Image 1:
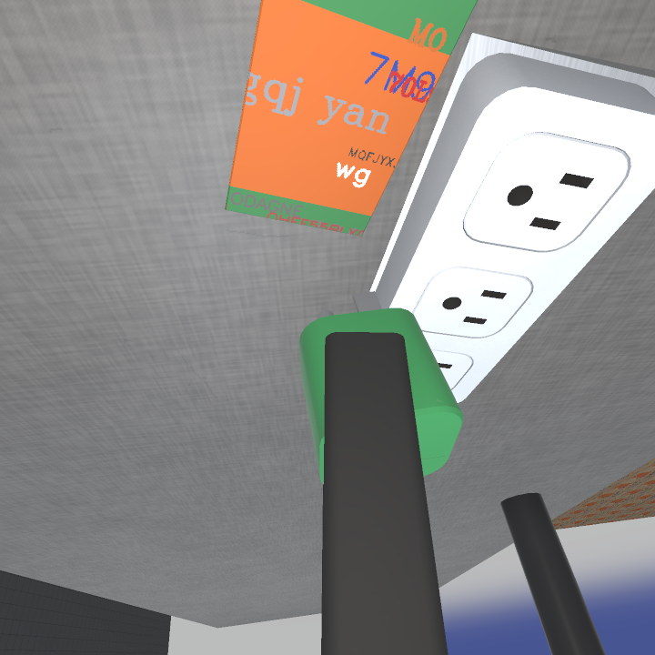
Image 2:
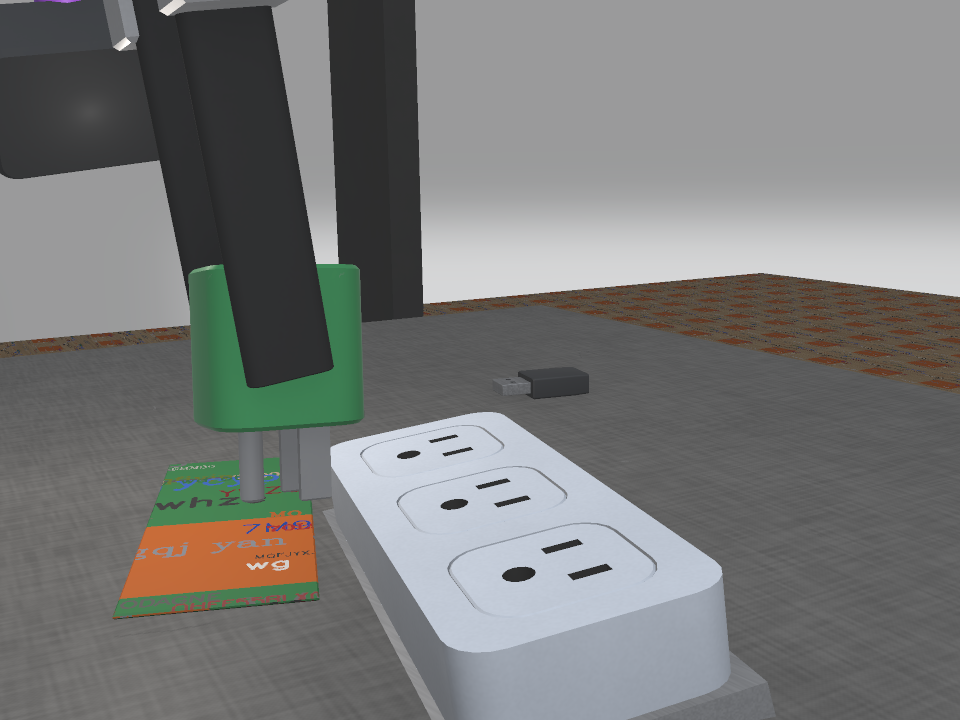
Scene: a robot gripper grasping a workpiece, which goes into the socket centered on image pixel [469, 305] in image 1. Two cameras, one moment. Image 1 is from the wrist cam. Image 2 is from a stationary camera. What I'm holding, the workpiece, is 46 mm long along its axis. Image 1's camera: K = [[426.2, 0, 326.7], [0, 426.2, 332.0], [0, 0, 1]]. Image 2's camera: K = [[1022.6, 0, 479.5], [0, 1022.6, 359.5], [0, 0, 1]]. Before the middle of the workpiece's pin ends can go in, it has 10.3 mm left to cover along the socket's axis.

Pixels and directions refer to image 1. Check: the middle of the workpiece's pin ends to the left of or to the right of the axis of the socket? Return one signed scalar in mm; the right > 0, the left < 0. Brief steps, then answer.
Tip at (344, 312), socket at (469, 305)
Gap along the axis ≈ 10.3 mm
Pushed straight in, it lands at (344, 287)
Its miss has a component of 120.7 px to the left
Scale that way ≈ 3.26 px/mm
Offset = 120.7 / 3.26 = 37.0 mm
=> -37.0
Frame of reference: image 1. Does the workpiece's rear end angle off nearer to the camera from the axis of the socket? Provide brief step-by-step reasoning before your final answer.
If it were straight, the workpiece would be seen about 49° from end-on
It's seen about 44° from end-on
Its rear end leans 49 - 44 = 5° nearer to the camera, so its tip points further from the camera
=> yes
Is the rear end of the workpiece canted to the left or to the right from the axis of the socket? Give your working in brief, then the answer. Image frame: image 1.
Tip at (344, 312)
10 mm back along its center line: (352, 336)
If it were straight, that would be at (345, 339)
The difference has a component of 7.6 px to the right
At about 3.6 px/mm, that's 7.6 / 3.6 = 2.1 mm
Its rear end leans asin(2.1 / 10) = 12° that way, so its tip points to the left
=> right
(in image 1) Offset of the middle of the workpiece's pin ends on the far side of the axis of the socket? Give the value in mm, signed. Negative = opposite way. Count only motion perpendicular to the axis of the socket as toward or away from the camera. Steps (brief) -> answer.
Image 1: tip at (344, 312), socket at (469, 305)
Image 2: tip at (281, 497), socket at (480, 497)
Let g be the gap along the axis, d the offset away from image 1's camera, and s the offset to the right in image 1
s ≈ -37.1 mm
In image 1 it looks -7.4 mm out along the axis: 0.77 g + 0.63 d + 0.11 s = -7.4
In image 2 it looks 5.8 mm out along the axis: 0.93 g - 0.27 d + 0.23 s = 5.8
Solving: g = 10.2 mm, d = -17.8 mm
=> -17.8
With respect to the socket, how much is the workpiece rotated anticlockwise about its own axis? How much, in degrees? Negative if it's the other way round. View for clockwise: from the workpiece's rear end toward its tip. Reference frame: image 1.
10
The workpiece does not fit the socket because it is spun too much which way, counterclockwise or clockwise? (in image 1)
counterclockwise
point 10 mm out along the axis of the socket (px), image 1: (475, 330)
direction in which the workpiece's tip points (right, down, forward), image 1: [-0.18, -0.69, 0.70]
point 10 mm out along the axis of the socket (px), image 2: (473, 454)
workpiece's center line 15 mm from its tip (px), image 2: (278, 423)
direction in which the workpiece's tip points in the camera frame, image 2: [0.03, 1.00, 0.04]
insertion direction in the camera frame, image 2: [0.13, 0.96, 0.23]
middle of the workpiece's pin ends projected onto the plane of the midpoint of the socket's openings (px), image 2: (290, 544)
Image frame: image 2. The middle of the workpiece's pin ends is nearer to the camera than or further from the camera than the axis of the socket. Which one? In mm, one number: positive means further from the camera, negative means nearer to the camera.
-6.7
